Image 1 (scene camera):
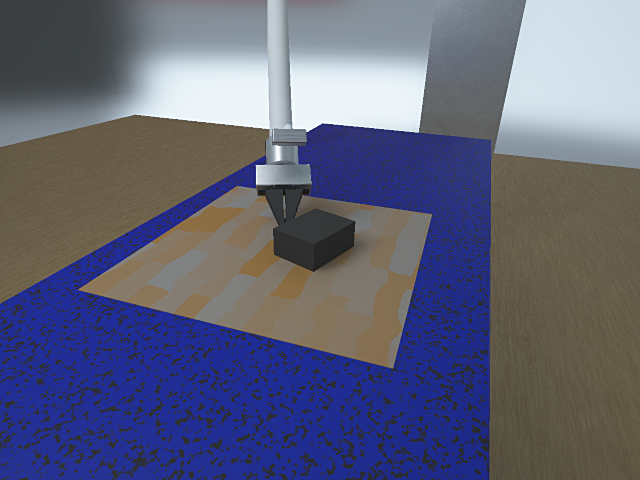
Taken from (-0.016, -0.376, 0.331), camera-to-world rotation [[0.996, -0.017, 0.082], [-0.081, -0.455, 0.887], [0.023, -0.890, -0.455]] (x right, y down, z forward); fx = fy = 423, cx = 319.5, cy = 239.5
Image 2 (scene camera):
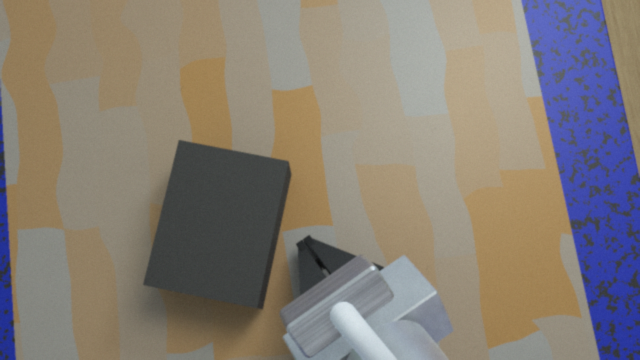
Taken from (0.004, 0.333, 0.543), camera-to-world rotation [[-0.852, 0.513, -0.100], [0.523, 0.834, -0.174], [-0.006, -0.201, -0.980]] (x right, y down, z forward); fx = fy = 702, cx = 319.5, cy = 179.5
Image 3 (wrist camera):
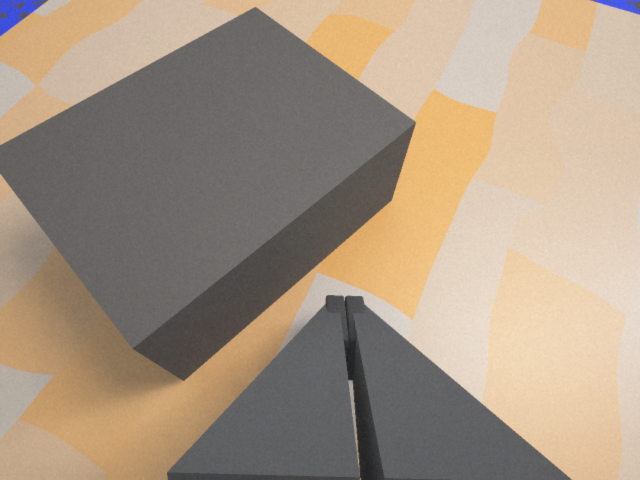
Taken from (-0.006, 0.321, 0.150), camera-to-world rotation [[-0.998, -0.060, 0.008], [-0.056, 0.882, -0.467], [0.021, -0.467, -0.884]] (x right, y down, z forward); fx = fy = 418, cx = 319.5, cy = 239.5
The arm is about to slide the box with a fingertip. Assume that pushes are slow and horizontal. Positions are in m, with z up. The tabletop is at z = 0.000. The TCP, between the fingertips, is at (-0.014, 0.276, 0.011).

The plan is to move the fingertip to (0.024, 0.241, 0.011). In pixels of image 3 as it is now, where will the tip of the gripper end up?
(245, 219)

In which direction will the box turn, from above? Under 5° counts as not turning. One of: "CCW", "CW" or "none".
none
